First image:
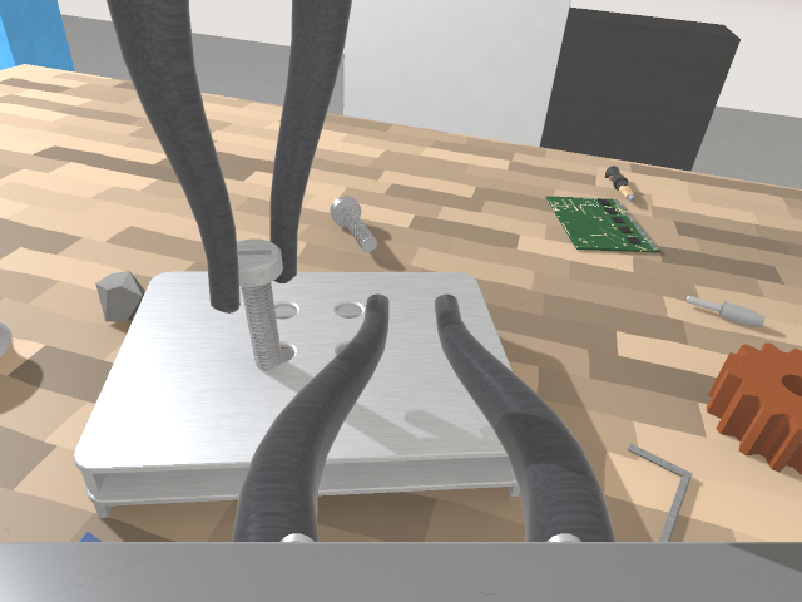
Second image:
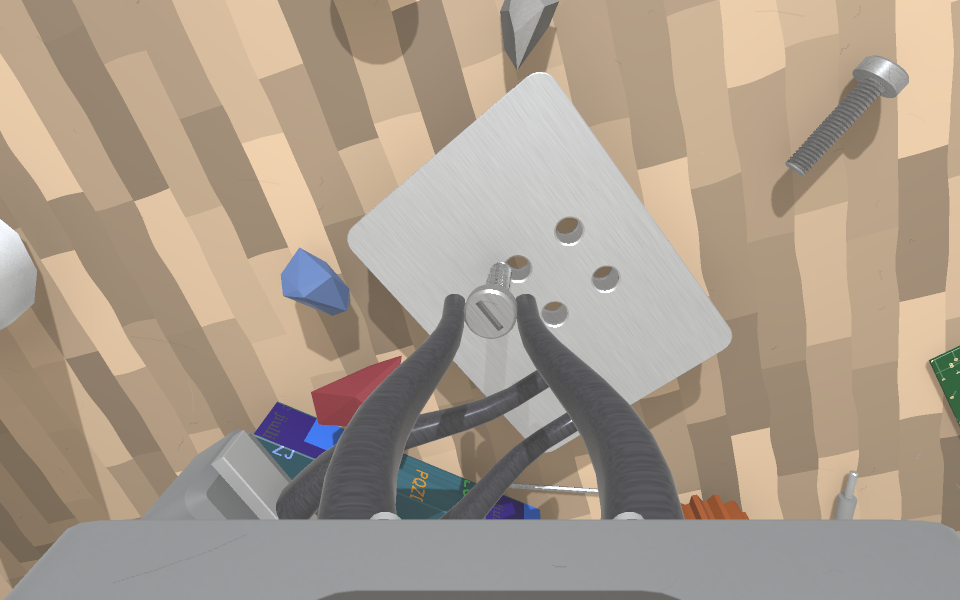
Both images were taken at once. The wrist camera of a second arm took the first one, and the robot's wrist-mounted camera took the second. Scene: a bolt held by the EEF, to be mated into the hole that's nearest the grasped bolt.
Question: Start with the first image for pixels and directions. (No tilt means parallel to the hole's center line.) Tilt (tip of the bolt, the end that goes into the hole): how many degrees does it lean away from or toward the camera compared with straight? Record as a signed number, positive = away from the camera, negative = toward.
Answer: 2°

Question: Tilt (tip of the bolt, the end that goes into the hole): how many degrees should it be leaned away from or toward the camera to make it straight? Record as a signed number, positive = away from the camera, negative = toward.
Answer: -2°

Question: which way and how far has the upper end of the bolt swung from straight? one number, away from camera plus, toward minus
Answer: -2°

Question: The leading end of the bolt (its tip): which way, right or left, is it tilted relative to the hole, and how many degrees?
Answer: Right, 3°

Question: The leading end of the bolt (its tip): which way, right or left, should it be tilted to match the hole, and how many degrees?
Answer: Left, 3°

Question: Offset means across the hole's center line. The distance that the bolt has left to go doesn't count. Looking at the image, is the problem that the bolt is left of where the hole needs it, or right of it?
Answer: It's left of it.

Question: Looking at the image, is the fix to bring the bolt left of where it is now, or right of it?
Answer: The fix is to bring it right.

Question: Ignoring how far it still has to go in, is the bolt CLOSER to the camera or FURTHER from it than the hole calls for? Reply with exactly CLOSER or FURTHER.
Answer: CLOSER

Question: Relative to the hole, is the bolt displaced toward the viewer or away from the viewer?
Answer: Toward the viewer

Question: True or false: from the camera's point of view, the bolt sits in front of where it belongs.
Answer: True
